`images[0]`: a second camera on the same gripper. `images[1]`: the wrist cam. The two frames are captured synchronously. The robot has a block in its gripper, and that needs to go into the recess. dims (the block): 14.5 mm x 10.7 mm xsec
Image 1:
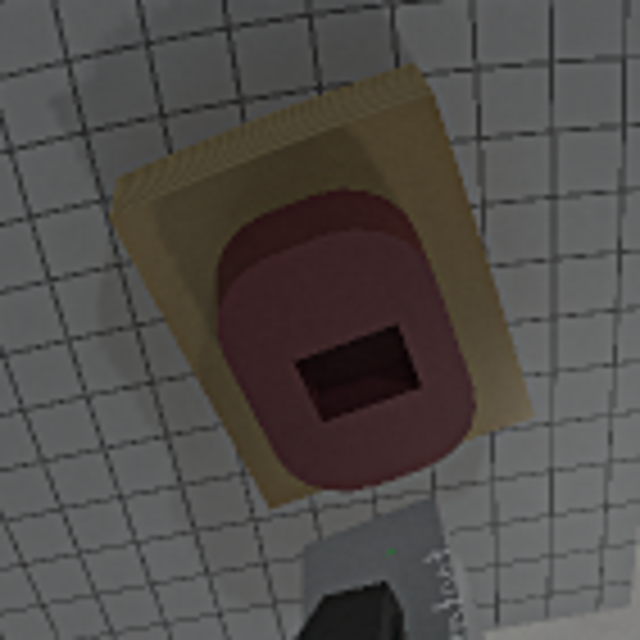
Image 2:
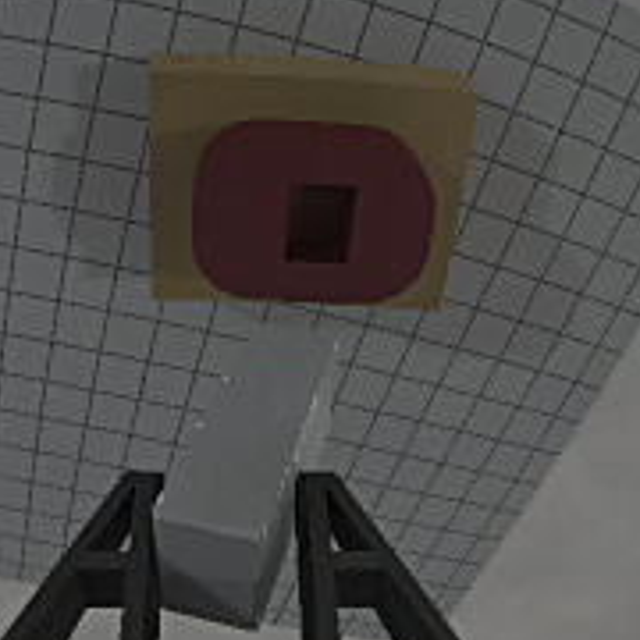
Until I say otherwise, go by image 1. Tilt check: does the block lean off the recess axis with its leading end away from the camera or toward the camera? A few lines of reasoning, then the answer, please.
If it were straight, the block would be seen about 44° from end-on
It's seen about 27° from end-on
Its rear end leans 44 - 27 = 17° toward the camera, so its leading end points away from the camera
Answer: Away
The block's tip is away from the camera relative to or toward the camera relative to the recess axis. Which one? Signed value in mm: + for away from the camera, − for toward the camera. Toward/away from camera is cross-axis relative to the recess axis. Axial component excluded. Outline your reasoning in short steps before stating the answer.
Image 1: leading end at (387, 561), recess at (359, 374)
Image 2: leading end at (293, 375), recess at (320, 224)
Let g be the gap along the axis, d the offset away from image 1's camera, and s the offset to the right in image 1
s ≈ -1.6 mm
In image 1 it looks 19.6 mm out along the axis: 0.56 g + 0.83 d + 0.01 s = 19.6
In image 2 it looks -7.4 mm across the axis (right is positive): 0.91 d + 0.42 s = -7.4
Solving: g = 46.0 mm, d = -7.4 mm
Answer: -7.4
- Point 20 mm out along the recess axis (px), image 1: (378, 459)
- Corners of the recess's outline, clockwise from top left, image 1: (293, 361), (397, 323), (422, 387), (322, 423)
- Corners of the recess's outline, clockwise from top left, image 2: (290, 182), (357, 186), (348, 264), (284, 261)
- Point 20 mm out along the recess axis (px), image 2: (331, 278)
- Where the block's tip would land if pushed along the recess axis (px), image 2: (277, 224)
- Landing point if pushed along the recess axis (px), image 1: (338, 334)
